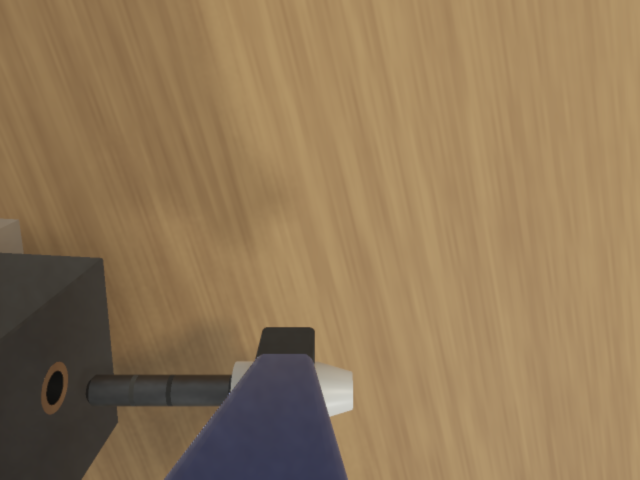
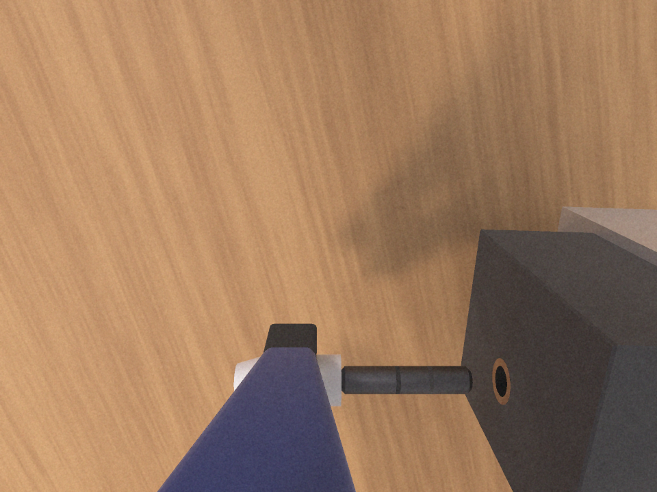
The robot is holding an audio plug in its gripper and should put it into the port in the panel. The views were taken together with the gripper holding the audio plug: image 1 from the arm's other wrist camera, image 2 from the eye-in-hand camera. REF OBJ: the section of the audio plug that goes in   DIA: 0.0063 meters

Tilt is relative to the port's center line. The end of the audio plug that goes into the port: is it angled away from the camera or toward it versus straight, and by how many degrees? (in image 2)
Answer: Toward the camera, 3°
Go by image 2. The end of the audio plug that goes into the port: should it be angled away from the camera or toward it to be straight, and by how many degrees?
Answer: Away from the camera, 3°
